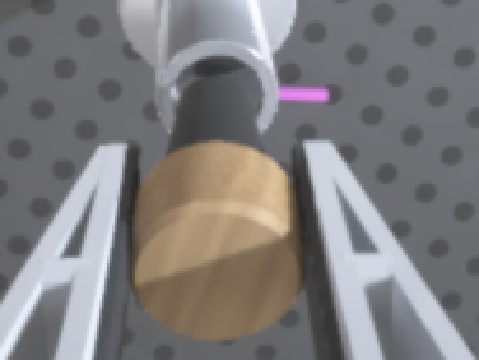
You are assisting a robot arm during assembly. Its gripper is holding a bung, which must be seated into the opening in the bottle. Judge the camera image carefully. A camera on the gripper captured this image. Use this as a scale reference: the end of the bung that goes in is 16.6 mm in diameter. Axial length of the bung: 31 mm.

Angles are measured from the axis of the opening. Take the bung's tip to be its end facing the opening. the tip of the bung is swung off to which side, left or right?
right
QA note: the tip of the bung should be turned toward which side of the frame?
Left
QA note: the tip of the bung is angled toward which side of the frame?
Right
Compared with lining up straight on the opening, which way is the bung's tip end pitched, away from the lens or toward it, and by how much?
Toward the lens, 5.1°
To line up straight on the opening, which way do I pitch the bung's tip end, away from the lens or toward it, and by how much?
Away from the lens, 5.1°
